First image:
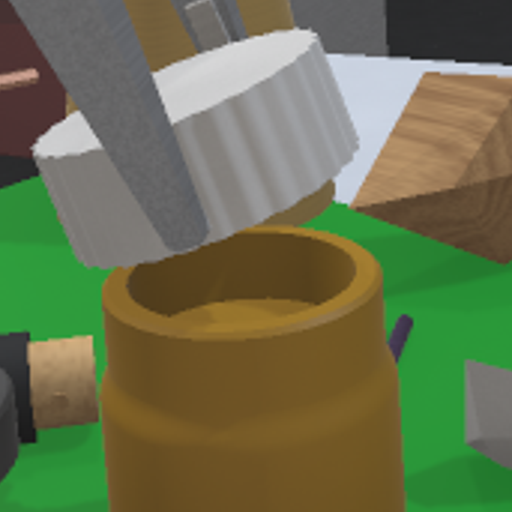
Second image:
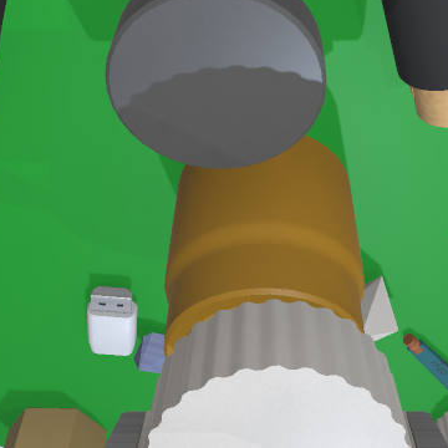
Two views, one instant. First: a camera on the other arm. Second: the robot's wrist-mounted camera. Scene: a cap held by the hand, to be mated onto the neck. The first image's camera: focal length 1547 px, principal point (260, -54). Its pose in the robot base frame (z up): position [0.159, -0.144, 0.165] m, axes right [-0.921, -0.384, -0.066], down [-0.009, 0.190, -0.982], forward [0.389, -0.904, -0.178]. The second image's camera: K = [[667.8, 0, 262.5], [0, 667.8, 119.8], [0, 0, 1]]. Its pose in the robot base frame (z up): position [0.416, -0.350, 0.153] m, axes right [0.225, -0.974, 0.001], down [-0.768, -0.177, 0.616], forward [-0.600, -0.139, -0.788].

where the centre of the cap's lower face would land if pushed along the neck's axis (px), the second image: (274, 346)
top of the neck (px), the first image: (241, 274)
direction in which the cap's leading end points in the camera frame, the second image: [0.00, -0.34, 0.94]
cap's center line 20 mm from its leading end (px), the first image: (176, 95)
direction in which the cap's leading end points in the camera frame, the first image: [0.37, 0.92, 0.11]
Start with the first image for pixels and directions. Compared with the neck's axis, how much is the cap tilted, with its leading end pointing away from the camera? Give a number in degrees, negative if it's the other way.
-4
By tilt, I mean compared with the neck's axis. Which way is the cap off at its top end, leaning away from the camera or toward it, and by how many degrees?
Away from the camera, 4°
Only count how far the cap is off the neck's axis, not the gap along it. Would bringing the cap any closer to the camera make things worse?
No
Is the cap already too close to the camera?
No
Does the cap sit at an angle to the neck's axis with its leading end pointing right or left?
right
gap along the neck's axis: 14.0 mm
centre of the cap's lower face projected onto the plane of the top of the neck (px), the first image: (223, 268)
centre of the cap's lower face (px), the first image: (217, 195)
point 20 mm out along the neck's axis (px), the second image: (265, 434)
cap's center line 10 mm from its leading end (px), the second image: (276, 434)
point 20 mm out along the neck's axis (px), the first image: (233, 168)
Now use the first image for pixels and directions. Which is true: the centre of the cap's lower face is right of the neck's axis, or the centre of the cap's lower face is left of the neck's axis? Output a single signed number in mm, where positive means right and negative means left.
-3.2
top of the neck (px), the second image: (264, 355)
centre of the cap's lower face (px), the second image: (275, 400)
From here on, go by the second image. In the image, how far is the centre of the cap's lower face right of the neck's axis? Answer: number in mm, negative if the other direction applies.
+2.5
